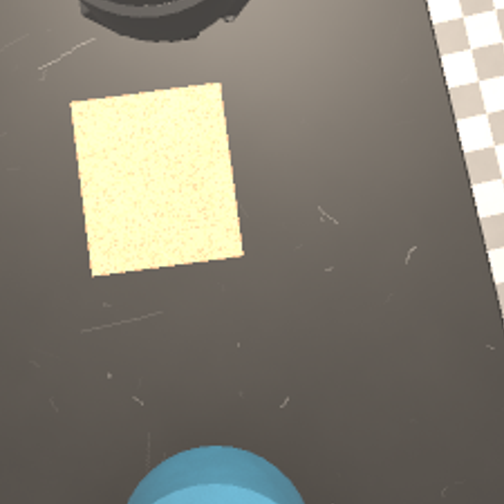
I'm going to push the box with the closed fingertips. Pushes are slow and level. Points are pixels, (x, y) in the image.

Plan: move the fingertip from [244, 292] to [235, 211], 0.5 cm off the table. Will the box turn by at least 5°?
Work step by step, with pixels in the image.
In the image, it goes mostly up.
The center of mass is at [164, 175]. Projected to the push's height, it's at [170, 172].
The push's line passes right of the center of mass.
Pushing up, right of the center of mass, turns it counterclockwise.
Answer: Yes.
